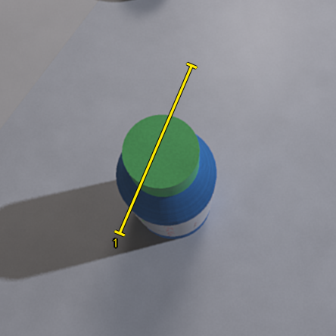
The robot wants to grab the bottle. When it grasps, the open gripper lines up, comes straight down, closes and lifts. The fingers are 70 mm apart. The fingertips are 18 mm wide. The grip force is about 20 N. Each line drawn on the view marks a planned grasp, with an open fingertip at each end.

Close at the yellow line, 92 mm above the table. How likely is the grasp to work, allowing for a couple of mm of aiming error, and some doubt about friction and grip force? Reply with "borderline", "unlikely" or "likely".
likely
